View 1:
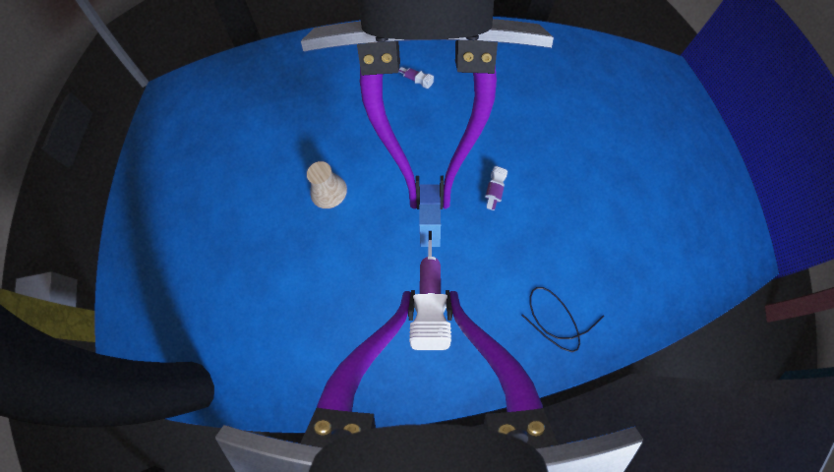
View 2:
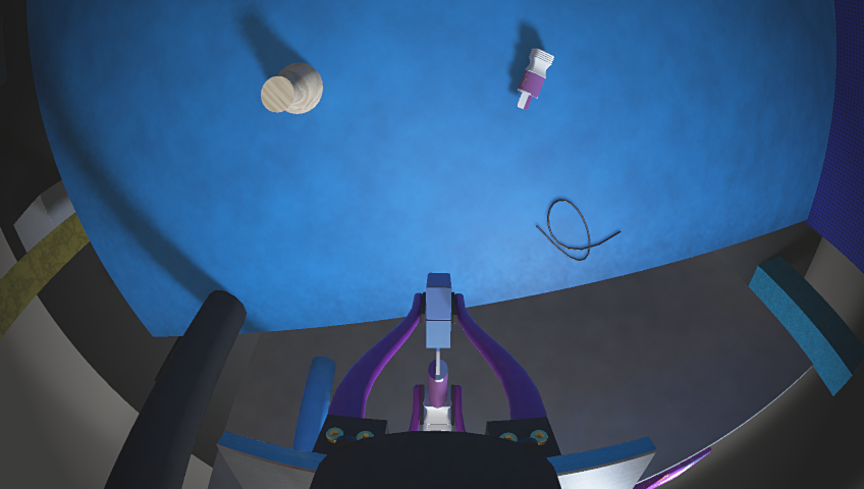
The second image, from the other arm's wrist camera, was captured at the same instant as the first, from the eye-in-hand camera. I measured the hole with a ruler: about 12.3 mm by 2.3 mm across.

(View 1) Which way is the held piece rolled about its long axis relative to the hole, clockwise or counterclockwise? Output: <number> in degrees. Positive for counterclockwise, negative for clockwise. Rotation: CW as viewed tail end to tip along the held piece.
0
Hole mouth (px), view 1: [430, 236]
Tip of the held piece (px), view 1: [430, 244]
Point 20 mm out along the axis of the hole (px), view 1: [430, 263]
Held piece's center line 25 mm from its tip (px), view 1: [430, 279]
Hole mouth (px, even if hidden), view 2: [438, 338]
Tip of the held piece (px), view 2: [438, 347]
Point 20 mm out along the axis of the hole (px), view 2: [438, 366]
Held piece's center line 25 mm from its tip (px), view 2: [437, 380]
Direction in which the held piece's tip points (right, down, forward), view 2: [0.00, -0.98, -0.22]
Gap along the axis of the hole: 6.1 mm
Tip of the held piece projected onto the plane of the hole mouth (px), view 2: [438, 338]
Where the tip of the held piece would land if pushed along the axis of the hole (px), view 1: [430, 236]
